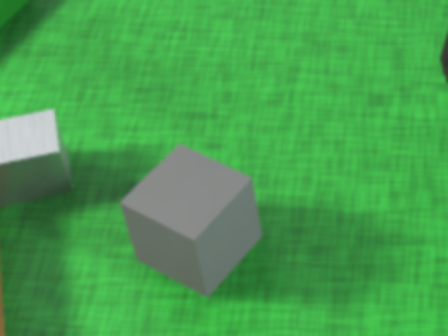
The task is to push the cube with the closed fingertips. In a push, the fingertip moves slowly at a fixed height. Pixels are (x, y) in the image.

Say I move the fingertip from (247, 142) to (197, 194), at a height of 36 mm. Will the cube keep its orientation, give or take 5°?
Yes
